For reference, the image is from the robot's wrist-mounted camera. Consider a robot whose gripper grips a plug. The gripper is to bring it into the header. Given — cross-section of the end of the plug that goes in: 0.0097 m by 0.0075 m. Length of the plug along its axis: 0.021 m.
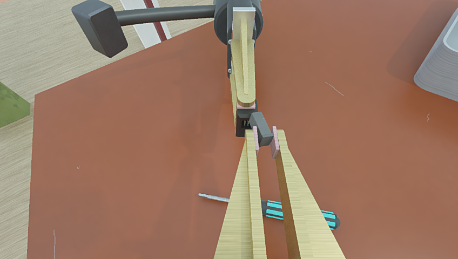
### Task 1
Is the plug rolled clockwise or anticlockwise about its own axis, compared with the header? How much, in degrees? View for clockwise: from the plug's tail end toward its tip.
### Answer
Hard to tell from this view: somewhere between 21° clockwise and 10° anticlockwise. A closer look or another angle would help.
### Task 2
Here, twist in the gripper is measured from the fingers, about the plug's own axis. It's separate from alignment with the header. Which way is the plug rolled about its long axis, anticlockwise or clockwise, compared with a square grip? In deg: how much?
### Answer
Can't tell exactly from this view: probably between 17° clockwise and 14° anticlockwise. I'd look again from closer, or from another side.
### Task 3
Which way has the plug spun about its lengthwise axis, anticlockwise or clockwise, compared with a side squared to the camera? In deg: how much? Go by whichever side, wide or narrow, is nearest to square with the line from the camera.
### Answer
Unclear from this view: probably between 41° clockwise and 9° clockwise. A closer look or another angle would help.
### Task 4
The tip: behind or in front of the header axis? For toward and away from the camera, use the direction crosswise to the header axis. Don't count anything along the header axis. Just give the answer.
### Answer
In front
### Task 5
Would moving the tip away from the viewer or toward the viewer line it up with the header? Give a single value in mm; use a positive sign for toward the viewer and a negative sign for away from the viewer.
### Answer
-10
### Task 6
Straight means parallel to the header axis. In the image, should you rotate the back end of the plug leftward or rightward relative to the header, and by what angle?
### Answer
Leftward, 15°
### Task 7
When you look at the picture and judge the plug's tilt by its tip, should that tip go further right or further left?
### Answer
The tip should go further right.
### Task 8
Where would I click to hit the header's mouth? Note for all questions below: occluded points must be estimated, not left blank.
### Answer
(246, 124)
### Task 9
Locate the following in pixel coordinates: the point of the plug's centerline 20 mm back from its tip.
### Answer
(265, 139)
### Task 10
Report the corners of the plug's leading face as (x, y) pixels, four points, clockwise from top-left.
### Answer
(251, 112), (261, 111), (257, 120), (248, 121)
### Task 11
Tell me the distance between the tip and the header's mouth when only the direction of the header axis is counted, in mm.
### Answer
1 mm
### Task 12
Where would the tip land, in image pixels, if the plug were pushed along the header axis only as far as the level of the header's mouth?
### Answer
(254, 115)
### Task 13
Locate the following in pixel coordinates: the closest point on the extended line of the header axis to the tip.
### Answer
(246, 125)
